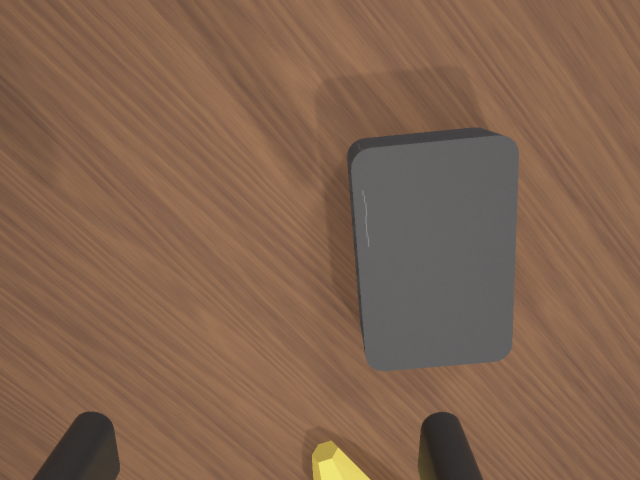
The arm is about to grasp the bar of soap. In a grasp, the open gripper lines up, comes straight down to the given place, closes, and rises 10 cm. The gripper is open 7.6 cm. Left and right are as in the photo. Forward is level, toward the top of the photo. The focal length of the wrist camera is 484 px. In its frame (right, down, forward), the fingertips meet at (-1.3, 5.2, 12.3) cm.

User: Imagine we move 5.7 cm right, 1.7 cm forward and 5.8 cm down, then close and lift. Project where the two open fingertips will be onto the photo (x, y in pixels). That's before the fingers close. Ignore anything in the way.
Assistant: (336, 286) and (550, 287)

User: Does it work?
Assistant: Yes

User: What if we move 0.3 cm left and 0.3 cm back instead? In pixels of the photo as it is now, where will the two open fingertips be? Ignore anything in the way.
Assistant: (111, 452) and (407, 453)
